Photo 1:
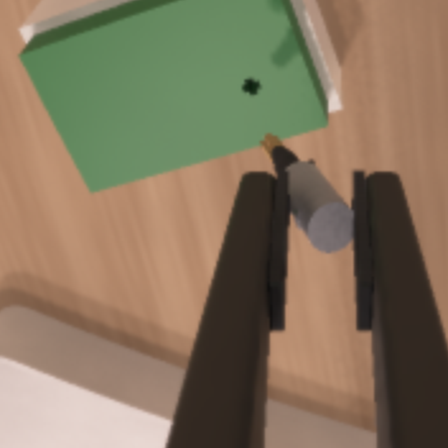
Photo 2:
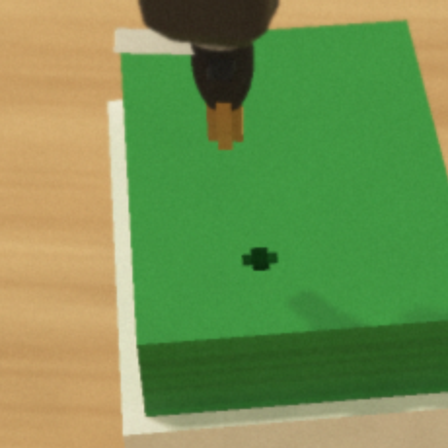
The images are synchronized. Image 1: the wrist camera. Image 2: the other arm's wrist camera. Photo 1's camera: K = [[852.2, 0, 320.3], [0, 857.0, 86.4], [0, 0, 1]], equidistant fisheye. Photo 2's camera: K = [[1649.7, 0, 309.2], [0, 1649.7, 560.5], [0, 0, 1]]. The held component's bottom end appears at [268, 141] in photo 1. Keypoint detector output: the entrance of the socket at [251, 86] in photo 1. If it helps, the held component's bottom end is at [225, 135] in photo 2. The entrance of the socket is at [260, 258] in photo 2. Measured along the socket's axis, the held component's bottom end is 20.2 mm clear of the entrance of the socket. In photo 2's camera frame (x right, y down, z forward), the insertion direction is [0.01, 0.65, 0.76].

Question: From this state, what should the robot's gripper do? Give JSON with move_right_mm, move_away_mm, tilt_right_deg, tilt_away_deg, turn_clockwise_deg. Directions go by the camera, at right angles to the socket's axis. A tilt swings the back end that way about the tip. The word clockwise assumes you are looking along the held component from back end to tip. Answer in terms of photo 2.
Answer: {"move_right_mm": 3.1, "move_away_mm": 4.3, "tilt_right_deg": -1, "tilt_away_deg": 21, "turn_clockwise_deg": -7}

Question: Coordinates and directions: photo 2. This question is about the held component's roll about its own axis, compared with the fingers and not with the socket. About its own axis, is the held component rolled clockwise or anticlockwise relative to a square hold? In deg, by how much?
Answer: Anticlockwise, 13°

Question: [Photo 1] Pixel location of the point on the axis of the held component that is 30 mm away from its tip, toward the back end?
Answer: [319, 210]

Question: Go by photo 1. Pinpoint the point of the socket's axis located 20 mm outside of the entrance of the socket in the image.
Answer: [243, 133]

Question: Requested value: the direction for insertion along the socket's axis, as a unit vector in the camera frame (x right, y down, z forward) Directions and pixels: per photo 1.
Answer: [0.00, -0.46, 0.89]

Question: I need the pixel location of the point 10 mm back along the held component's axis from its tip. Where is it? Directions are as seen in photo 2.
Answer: [223, 77]

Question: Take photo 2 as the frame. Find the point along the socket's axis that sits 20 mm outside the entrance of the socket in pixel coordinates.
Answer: [253, 111]

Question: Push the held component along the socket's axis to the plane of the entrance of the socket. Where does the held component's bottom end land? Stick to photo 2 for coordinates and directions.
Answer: [234, 284]

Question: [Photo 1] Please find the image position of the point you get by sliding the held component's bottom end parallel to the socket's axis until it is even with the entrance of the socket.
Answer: [274, 94]

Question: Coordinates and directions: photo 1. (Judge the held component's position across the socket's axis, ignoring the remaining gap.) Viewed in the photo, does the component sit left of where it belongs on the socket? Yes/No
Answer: No

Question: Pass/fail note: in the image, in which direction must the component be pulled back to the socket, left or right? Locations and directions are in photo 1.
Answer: Left
